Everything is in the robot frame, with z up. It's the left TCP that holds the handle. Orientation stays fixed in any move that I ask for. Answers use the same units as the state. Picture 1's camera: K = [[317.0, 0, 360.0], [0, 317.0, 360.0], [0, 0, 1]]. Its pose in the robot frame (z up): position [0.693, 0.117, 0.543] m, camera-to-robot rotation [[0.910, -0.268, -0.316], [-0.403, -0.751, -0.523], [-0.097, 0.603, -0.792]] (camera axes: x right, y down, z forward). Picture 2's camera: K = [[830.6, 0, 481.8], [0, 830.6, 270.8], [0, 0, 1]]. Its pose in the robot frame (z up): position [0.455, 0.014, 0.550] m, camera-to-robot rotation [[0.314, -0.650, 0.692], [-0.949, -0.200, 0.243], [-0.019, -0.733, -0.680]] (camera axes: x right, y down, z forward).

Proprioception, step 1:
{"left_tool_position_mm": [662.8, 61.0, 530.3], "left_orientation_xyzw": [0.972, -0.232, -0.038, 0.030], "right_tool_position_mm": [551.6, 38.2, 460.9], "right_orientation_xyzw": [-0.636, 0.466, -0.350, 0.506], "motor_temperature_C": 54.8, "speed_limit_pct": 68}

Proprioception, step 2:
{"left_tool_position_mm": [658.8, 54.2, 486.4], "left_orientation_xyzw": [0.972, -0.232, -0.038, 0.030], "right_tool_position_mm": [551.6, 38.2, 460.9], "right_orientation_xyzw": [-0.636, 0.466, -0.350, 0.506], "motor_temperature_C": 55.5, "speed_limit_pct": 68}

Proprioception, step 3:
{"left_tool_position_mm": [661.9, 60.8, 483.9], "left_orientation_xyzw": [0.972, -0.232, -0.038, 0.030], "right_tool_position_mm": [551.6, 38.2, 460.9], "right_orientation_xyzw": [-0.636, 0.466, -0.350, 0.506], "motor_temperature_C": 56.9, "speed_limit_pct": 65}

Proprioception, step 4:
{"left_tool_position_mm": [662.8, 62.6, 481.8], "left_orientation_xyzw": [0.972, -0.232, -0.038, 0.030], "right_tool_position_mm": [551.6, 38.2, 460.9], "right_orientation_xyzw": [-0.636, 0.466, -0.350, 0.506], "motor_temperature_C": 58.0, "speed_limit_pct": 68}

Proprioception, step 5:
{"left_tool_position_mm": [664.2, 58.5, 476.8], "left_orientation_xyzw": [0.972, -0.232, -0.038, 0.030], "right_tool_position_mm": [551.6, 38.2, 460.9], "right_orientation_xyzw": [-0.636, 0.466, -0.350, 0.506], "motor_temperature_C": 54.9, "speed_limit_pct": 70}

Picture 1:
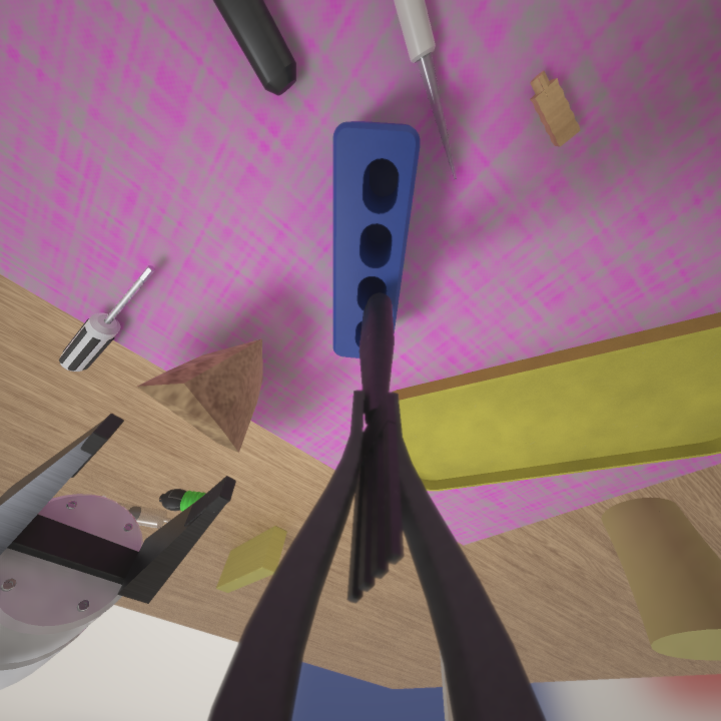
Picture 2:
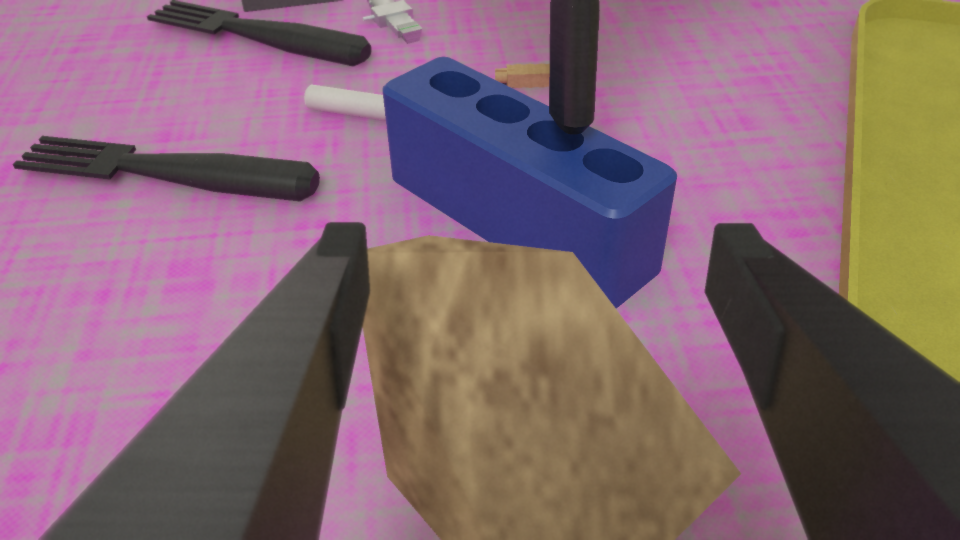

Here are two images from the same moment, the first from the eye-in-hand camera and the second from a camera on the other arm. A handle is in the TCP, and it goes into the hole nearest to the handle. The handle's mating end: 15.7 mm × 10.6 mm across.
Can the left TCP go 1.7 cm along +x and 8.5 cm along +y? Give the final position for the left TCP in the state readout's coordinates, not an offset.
[681.2, 143.5, 476.8]
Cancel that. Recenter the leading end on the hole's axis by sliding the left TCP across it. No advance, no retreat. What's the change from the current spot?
[-1.1, 4.4, 0.0]
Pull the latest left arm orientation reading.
[0.972, -0.232, -0.038, 0.030]
